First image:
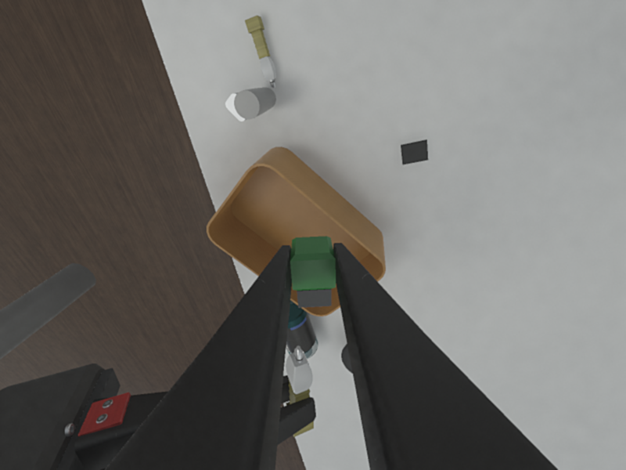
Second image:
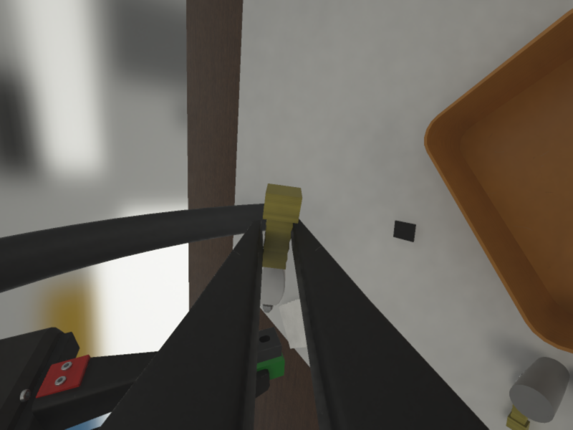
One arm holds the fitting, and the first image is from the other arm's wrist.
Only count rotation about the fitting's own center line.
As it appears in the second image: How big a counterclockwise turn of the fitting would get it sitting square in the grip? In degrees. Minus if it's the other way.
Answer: 3
